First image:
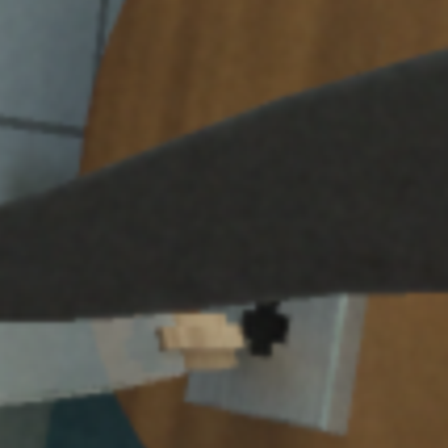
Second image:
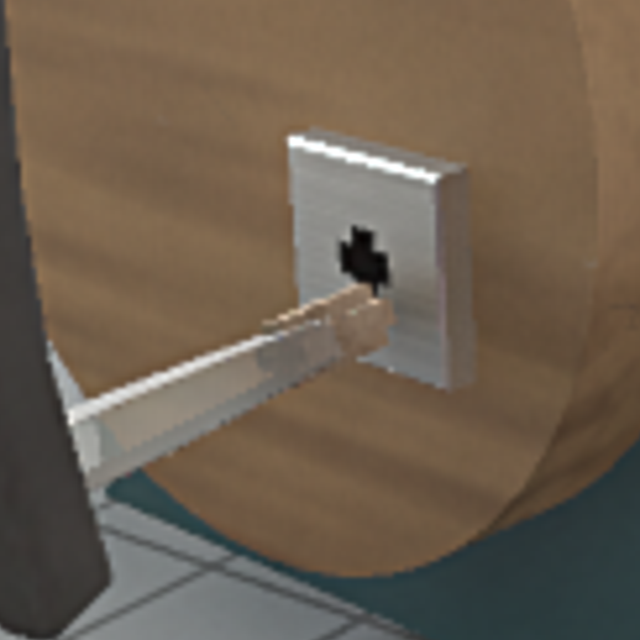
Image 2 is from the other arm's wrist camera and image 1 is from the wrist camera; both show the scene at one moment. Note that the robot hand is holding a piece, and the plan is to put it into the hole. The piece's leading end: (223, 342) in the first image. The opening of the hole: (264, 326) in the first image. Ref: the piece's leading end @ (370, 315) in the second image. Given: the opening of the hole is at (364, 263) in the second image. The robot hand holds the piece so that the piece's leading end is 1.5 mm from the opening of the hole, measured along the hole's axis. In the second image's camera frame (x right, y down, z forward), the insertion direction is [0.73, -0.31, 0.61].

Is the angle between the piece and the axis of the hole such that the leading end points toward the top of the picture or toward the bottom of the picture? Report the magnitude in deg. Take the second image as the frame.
3 degrees up

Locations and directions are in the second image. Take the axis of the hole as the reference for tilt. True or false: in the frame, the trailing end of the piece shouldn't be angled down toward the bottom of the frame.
True

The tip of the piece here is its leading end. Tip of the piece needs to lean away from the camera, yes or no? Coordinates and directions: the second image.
No

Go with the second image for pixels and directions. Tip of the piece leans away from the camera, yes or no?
Yes

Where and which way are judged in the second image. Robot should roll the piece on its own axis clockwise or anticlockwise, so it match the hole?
clockwise

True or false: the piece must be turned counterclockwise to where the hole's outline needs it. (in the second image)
False

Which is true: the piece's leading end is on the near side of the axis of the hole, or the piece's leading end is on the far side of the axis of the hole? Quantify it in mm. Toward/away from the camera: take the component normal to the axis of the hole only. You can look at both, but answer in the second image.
0.6 mm to the near side

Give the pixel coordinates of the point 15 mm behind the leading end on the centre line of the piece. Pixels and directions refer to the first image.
(112, 344)

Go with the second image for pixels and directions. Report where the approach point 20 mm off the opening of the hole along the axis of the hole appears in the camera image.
(159, 333)

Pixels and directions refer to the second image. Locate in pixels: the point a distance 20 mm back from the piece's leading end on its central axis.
(196, 395)

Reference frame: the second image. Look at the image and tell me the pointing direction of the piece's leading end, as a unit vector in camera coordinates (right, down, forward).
[0.61, -0.33, 0.72]

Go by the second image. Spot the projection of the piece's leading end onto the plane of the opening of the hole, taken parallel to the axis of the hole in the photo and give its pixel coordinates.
(385, 309)

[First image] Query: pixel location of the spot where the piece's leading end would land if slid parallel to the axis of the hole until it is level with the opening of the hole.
(233, 344)
